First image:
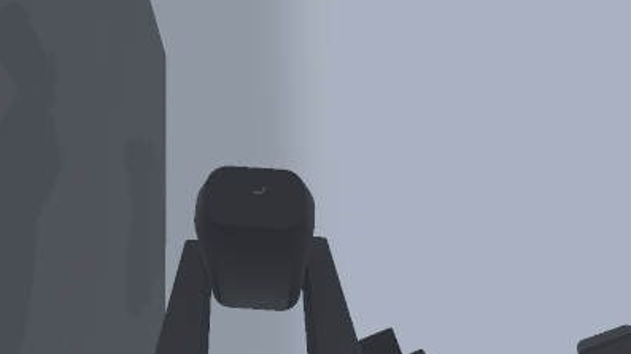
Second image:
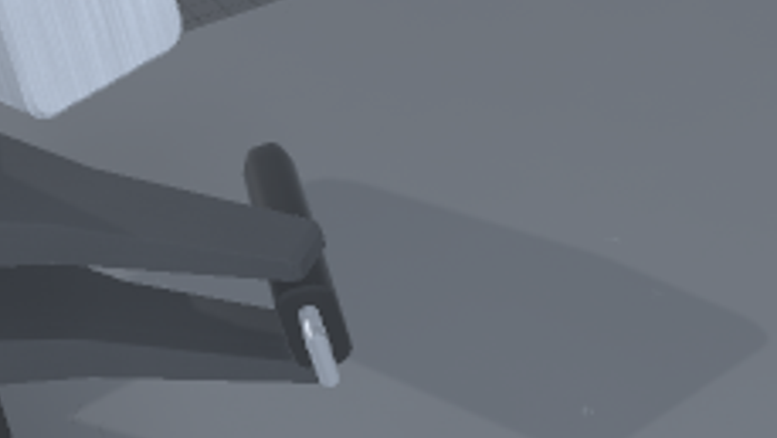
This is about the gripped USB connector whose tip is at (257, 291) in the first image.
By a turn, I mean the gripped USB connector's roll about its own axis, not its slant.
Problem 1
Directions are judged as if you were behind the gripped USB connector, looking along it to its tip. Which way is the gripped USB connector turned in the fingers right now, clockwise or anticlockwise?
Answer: clockwise

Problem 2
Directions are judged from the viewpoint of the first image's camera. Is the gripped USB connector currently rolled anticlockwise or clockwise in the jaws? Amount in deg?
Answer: clockwise, 4.9 degrees

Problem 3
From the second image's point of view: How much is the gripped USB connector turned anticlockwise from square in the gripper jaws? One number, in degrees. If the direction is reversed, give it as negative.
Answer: 4.9
